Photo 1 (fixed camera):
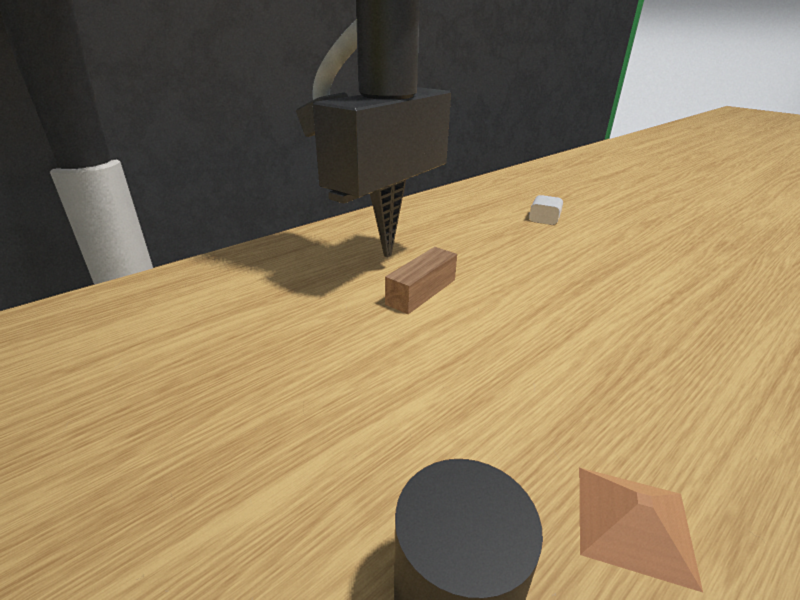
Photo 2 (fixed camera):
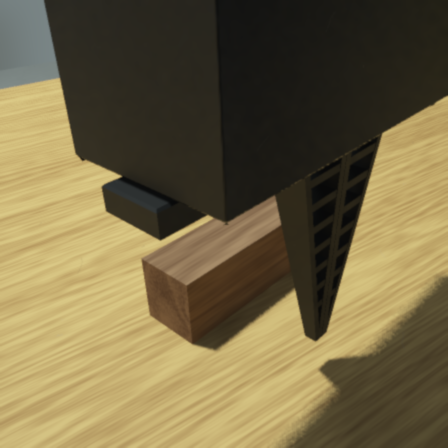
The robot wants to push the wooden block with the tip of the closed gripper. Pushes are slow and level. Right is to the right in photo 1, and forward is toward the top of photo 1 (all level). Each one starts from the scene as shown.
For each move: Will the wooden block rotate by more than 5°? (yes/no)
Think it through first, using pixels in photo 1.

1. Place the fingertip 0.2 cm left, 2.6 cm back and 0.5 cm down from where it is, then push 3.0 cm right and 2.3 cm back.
Center of mass: [422, 278]
Path: [384, 274] to [421, 289]
Looking along the push, its line passes 0.8 cm right of the center of mass.
Pushing on the right turns it counterclockwise.
Answer: yes

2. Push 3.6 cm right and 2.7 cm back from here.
Center of mass: [422, 278]
Path: [387, 255] to [429, 270]
Looking along the push, its line passes 1.4 cm left of the center of mass.
Pushing on the left turns it clockwise.
Answer: yes
